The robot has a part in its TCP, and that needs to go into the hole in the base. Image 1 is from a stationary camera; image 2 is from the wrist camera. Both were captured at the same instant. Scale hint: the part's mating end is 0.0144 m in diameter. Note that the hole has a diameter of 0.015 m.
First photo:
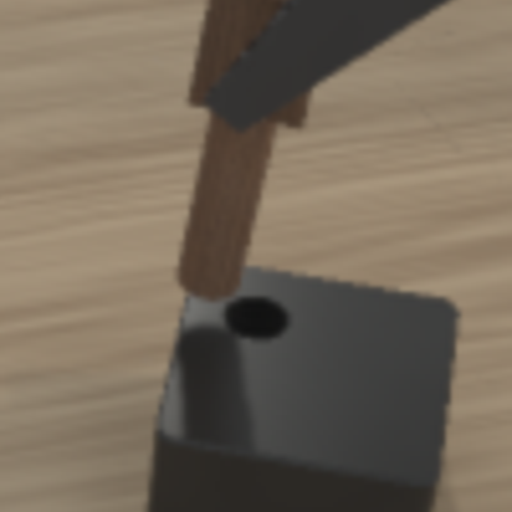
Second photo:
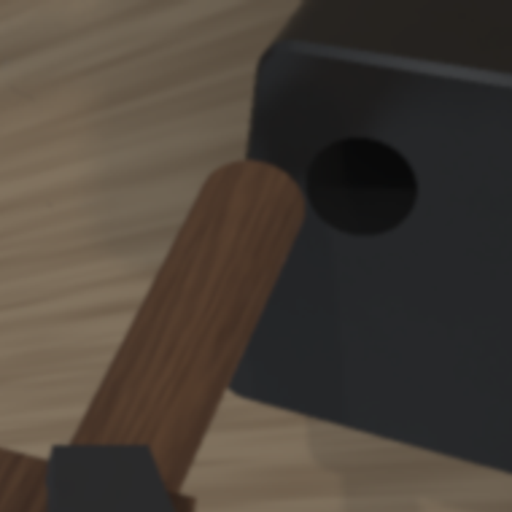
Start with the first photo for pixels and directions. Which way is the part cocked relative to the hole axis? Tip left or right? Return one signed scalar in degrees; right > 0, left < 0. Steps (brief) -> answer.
Tip at [208, 277]
50 mm back along its center line: [244, 114]
If it were straight, that would be at [229, 98]
The difference has a component of 17.2 px right
At about 4.78 px/mm, that's 17.2 / 4.78 = 3.6 mm
Its tail end leans asin(3.6 / 50) = 4° that way, so its tip points left
Answer: -4
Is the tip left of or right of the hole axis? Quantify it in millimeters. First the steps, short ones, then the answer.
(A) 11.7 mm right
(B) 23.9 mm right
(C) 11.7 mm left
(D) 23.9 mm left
Tip at [208, 277], hole at [256, 317]
Gap along the axis ≈ 9.1 mm
Pushed straight in, it lands at [204, 308]
Its miss has a component of 52.4 px left
Scale that way ≈ 4.49 px/mm
Offset = 52.4 / 4.49 = 11.7 mm
Answer: C
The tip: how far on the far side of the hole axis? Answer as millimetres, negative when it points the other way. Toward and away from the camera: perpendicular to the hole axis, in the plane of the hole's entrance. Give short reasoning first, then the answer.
The first photo: tip at [208, 277], hole at [256, 317]
The second photo: tip at [251, 205], hole at [360, 188]
Let g be the gap along the axis, d the offset away from the first photo's camera, and s the offset to the right in the first photo
s ≈ -11.7 mm
In the first photo it looks 7.4 mm out along the axis: 0.75 g + 0.66 d + 0.01 s = 7.4
In the second photo it looks 8.0 mm out along the axis: 0.58 g - 0.76 d - 0.29 s = 8.0
Solving: g = 9.2 mm, d = 0.9 mm
Answer: 0.9
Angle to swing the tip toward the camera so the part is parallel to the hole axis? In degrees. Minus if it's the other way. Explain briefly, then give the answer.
If it were straight, the part would be seen about 50° from end-on
It's seen about 45° from end-on
Its tail end leans 50 - 45 = 5° toward the camera, so its tip points away from the camera
Answer: 5
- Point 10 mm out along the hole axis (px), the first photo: [260, 284]
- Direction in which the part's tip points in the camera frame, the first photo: [-0.06, 0.70, 0.71]
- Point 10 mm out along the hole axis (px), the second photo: [334, 229]
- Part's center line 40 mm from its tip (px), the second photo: [150, 414]
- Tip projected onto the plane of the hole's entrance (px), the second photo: [276, 168]
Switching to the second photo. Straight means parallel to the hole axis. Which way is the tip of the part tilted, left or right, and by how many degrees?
Left, 6 degrees
